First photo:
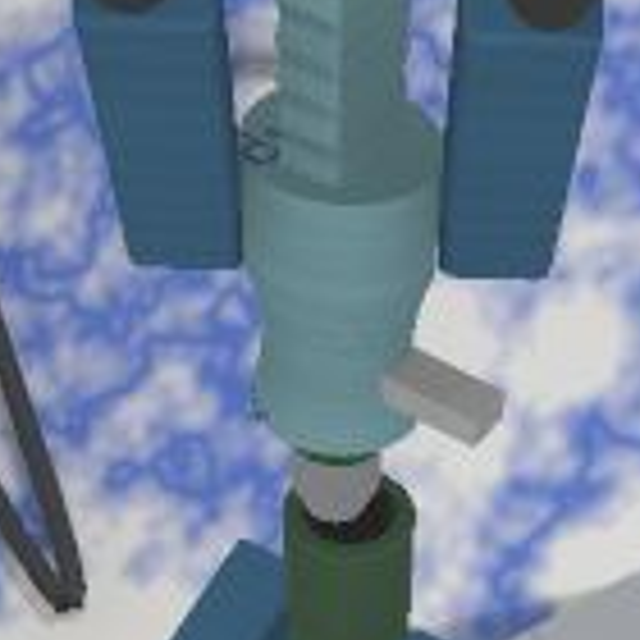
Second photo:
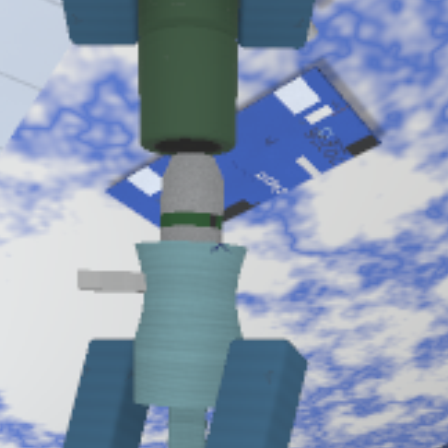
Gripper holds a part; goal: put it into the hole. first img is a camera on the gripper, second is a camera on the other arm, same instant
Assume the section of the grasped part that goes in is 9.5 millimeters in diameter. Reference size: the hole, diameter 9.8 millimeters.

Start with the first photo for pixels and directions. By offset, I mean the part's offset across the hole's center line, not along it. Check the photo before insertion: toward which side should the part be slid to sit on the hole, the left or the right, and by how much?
The right, 1.5 mm
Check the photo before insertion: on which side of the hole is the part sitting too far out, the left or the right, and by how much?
The left, 1.5 mm
